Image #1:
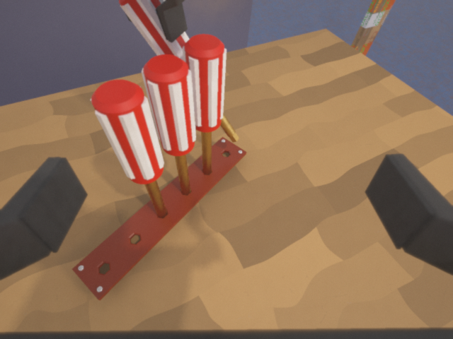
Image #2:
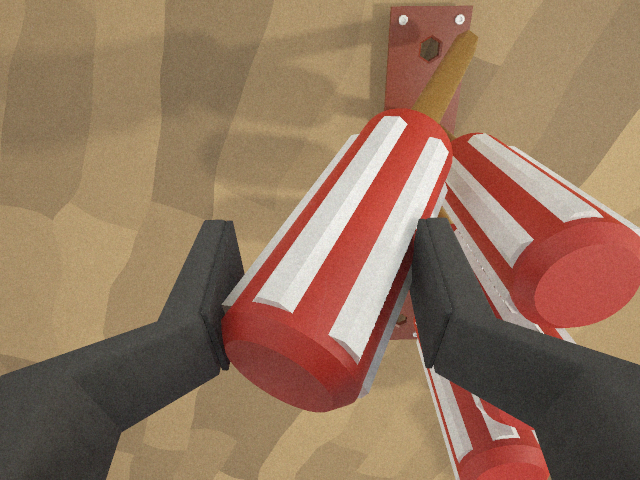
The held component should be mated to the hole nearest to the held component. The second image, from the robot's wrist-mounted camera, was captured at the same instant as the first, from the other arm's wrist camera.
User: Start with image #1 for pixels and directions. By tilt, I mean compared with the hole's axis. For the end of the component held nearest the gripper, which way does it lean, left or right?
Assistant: left

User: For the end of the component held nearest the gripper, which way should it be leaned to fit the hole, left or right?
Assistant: right

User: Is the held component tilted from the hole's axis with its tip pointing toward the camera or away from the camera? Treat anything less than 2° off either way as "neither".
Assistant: neither

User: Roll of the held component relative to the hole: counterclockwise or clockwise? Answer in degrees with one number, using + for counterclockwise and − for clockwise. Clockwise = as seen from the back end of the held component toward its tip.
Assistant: 0

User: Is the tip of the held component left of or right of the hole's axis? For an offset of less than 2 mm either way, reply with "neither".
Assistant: Right

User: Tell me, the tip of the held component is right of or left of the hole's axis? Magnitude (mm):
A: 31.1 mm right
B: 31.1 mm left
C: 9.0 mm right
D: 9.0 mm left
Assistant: C

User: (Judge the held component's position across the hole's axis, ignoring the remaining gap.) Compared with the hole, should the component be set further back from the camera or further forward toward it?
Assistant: Further back

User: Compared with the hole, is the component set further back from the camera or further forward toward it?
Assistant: Further forward
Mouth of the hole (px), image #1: [226, 153]
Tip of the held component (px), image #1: [235, 139]
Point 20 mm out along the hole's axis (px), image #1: [226, 142]
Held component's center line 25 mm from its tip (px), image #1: [224, 123]
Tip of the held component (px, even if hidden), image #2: [466, 42]
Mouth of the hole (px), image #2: [430, 49]
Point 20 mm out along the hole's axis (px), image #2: [441, 52]
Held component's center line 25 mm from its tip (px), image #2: [453, 65]
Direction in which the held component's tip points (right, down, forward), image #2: [0.42, -0.66, 0.62]
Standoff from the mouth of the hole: 27.0 mm
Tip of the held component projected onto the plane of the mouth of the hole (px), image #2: [448, 39]
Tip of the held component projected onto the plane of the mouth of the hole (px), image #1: [233, 154]

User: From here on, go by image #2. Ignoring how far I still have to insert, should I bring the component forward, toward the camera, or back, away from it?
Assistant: I should bring it forward.
